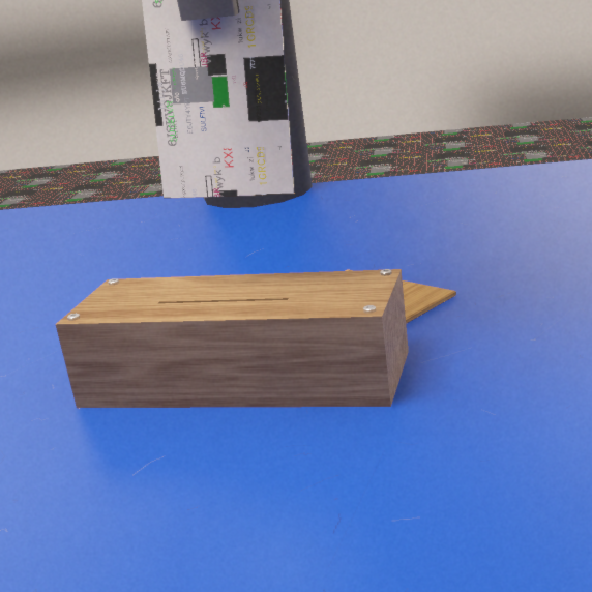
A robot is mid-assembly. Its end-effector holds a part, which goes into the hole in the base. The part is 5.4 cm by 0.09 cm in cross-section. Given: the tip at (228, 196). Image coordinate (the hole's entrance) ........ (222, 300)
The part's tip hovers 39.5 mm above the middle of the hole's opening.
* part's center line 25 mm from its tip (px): (222, 131)
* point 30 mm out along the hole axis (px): (209, 229)
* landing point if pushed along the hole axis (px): (243, 289)
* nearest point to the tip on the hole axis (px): (205, 205)
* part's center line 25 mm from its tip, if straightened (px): (217, 132)
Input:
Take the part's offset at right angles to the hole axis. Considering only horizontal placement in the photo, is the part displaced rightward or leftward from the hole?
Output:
It's displaced rightward.
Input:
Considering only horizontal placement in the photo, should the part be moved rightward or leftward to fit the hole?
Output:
It should be moved leftward.
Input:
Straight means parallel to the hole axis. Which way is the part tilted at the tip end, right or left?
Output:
Left
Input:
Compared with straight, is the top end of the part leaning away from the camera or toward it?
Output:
Away
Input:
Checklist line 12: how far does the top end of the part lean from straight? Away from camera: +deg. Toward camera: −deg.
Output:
8°
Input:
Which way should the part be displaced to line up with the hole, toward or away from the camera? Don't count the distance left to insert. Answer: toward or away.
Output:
toward
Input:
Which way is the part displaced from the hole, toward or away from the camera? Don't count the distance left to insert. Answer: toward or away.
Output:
away
